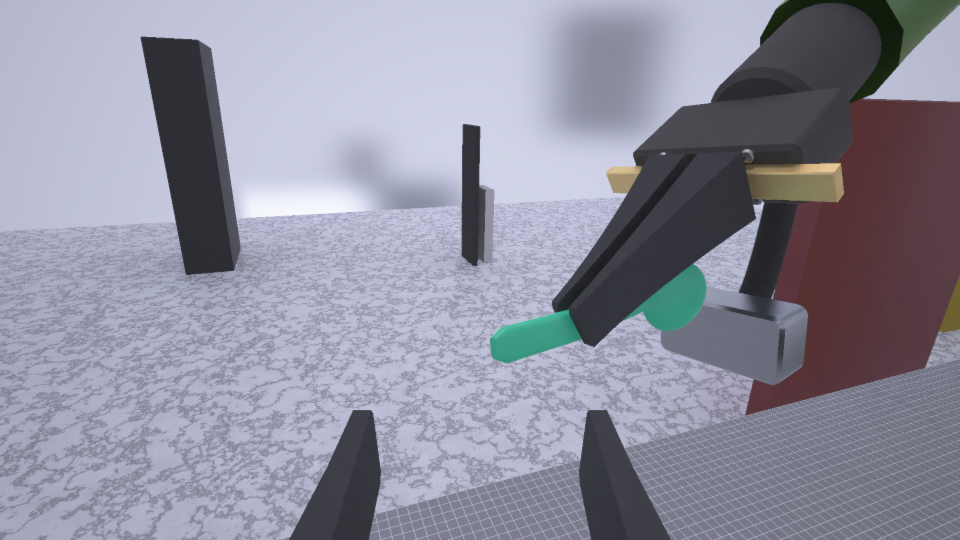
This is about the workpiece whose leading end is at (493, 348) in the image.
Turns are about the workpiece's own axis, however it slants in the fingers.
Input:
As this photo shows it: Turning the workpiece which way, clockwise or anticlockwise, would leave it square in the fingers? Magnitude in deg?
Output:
7° clockwise

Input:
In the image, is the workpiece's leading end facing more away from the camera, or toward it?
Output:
toward
